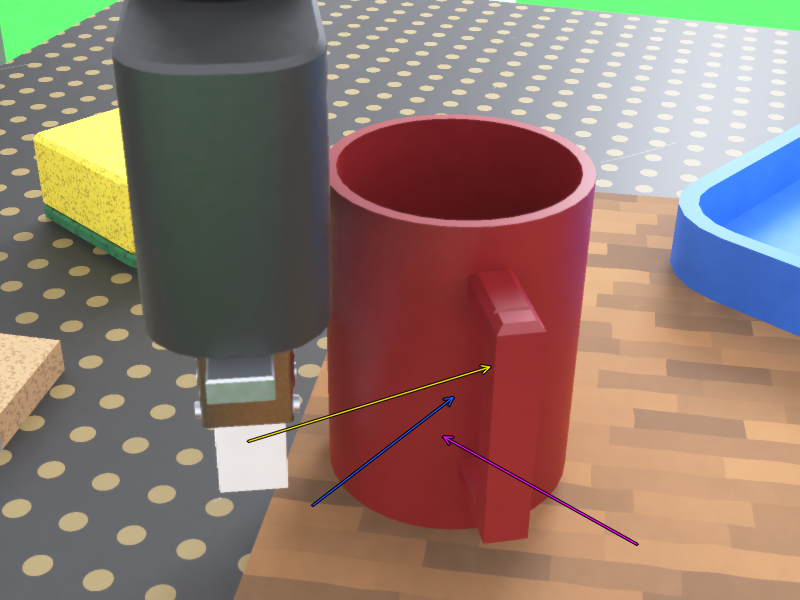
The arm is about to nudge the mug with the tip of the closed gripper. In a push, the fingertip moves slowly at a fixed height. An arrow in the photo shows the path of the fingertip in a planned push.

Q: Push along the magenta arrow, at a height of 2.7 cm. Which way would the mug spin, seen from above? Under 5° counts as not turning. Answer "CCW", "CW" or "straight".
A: CW
